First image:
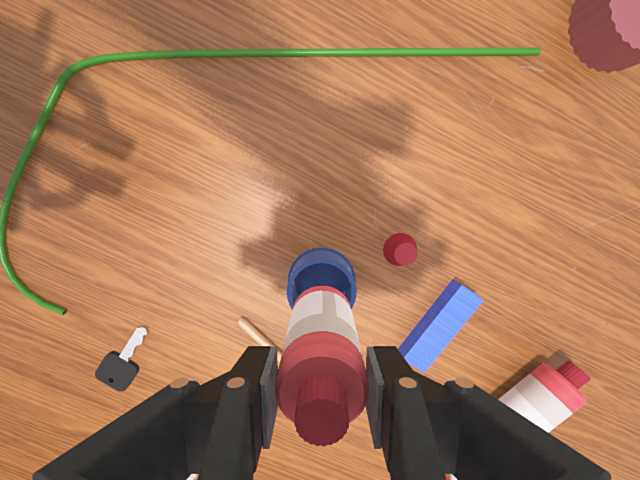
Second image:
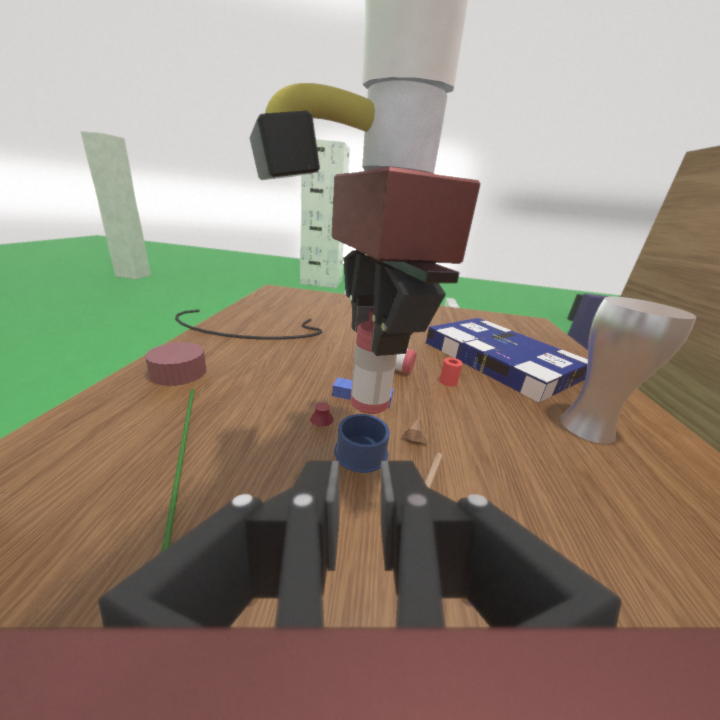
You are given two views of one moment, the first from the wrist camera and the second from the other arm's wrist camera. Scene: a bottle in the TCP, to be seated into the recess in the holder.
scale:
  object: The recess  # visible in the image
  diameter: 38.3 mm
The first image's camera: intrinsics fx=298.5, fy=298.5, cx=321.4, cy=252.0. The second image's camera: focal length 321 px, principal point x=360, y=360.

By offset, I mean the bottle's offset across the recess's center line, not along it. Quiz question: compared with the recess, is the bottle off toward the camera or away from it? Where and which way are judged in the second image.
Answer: Away from it
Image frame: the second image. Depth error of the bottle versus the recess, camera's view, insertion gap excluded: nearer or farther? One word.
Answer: farther
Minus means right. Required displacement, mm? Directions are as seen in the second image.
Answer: 2 mm
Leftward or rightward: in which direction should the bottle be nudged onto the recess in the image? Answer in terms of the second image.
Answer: Leftward
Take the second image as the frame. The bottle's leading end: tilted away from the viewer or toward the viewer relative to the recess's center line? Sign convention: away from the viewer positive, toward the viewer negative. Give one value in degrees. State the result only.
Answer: 0
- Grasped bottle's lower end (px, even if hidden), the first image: x=322, y=312
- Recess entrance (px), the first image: x=321, y=292
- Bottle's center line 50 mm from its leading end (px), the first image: x=321, y=364
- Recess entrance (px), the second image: x=364, y=429
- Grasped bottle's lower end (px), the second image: x=369, y=403
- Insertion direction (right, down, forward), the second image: [-0.09, 0.89, 0.44]
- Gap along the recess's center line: 2.6 cm
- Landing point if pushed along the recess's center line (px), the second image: x=366, y=428
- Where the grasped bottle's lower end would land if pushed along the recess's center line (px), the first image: x=321, y=296
